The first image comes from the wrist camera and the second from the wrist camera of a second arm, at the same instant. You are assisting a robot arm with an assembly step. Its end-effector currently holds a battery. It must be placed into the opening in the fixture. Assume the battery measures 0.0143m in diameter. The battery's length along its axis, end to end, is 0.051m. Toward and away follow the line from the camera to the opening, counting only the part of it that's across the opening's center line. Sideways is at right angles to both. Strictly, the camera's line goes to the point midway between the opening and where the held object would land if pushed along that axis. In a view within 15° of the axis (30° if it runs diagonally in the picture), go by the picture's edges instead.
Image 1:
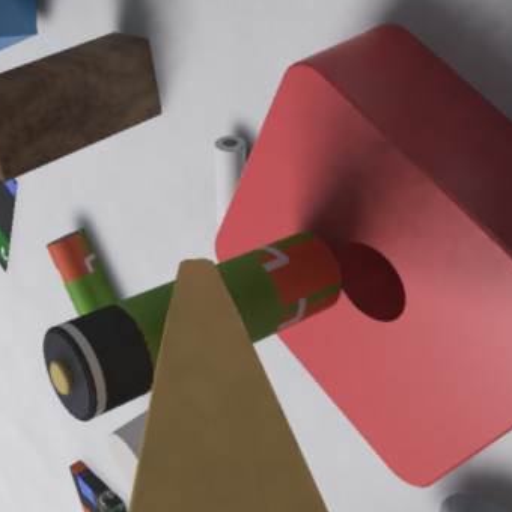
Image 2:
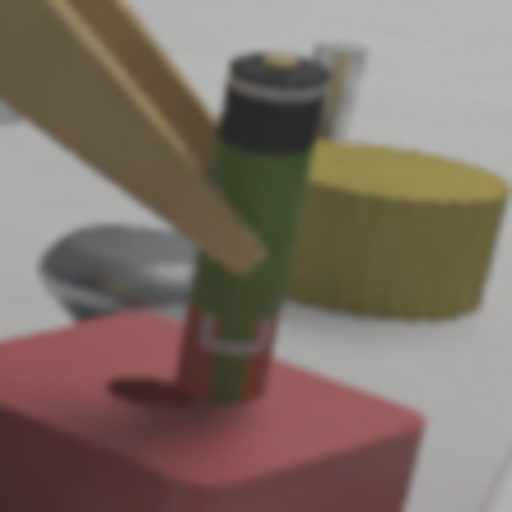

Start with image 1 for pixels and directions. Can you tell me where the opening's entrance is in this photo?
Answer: (369, 282)

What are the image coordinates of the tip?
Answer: (312, 270)

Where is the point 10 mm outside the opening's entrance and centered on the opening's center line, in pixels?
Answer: (328, 309)

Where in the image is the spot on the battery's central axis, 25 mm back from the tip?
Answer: (201, 317)

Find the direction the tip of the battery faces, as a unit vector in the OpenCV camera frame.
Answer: [0.81, -0.27, 0.53]

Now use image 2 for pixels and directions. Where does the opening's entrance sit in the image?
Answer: (151, 391)

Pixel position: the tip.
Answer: (219, 385)

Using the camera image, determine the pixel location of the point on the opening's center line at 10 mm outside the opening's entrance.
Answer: (162, 330)

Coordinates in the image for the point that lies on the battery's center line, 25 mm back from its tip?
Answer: (248, 234)

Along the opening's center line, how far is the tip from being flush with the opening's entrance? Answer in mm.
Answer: 3 mm

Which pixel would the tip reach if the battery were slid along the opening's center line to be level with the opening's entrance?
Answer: (216, 402)

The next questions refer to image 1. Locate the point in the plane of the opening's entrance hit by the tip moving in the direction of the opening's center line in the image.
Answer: (323, 263)

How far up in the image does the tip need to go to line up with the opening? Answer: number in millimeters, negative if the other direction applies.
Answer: -7

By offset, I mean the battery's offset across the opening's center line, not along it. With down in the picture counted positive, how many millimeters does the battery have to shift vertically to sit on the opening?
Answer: 7 mm

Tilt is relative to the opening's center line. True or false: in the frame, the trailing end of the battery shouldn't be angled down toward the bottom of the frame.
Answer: False

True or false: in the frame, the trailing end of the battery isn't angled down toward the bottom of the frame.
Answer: True

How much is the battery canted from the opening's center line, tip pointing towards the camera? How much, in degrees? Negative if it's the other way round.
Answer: -6.2

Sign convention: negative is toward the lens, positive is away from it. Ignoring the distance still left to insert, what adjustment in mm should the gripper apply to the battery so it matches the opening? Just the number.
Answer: -8

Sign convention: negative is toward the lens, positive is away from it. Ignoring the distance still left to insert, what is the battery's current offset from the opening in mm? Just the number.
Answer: 8

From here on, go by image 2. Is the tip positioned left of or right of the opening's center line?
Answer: right

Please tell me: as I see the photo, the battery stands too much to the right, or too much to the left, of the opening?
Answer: Too much to the right
